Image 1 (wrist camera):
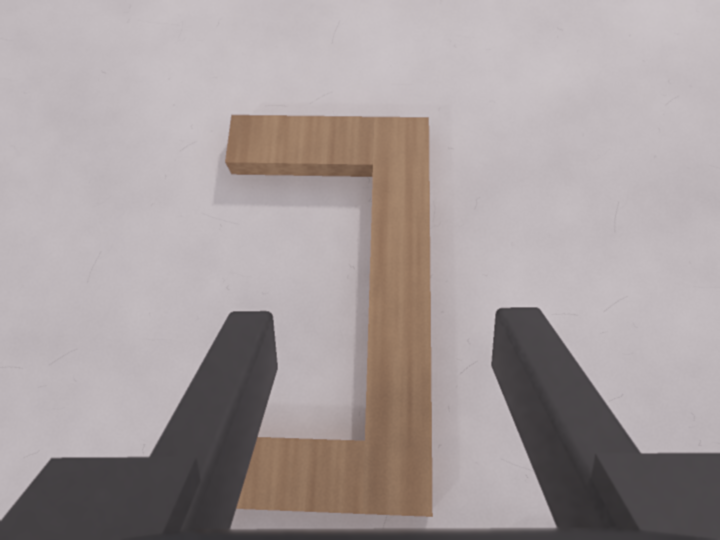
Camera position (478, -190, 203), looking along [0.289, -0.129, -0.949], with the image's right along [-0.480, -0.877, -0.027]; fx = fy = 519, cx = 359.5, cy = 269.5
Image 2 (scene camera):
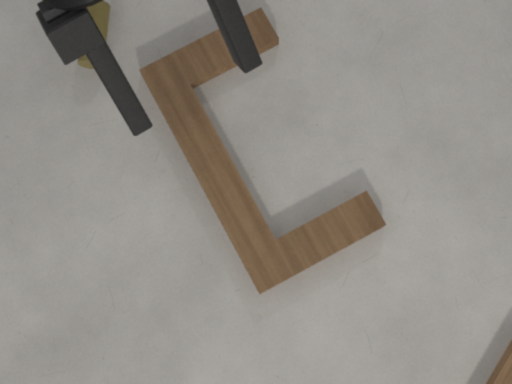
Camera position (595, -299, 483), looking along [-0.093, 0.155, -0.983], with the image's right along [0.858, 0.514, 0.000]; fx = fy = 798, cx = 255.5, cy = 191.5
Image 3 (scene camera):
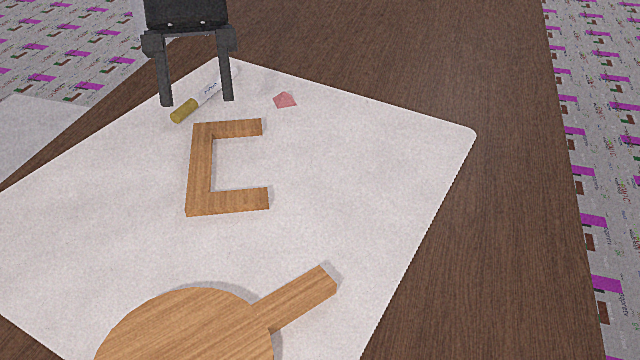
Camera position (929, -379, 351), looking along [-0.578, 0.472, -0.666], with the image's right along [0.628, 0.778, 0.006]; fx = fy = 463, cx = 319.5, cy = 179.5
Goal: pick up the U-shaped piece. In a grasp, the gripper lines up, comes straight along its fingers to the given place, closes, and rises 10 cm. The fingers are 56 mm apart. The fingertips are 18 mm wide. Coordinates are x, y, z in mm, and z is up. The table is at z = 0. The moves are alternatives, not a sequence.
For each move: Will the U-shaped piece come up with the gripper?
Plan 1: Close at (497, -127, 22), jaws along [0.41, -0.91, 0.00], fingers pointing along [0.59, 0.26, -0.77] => No
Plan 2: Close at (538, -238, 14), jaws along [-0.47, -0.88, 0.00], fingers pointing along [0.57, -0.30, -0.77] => Yes
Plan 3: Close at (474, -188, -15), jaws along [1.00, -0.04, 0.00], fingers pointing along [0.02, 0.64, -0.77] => No
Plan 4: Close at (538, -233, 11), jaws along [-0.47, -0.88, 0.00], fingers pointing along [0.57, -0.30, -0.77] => Yes
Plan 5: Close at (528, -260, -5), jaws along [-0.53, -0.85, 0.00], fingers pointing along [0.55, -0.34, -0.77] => No
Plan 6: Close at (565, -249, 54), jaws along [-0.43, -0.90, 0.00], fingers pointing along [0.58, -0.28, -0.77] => No
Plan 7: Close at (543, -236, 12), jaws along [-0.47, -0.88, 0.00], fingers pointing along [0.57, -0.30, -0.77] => Yes
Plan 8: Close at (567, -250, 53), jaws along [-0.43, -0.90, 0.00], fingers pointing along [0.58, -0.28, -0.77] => No
